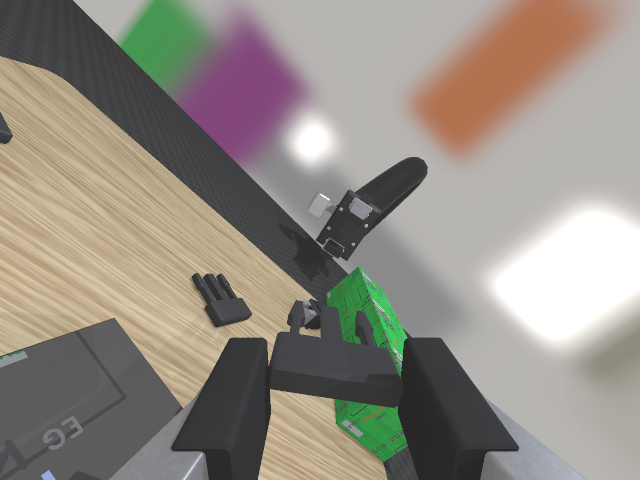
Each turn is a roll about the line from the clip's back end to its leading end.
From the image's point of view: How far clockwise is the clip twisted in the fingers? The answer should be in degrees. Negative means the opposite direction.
11
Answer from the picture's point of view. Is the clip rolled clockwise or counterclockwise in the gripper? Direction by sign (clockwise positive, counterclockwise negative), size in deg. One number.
11
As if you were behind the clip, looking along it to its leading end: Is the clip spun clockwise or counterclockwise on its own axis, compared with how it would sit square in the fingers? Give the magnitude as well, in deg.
clockwise, 11°
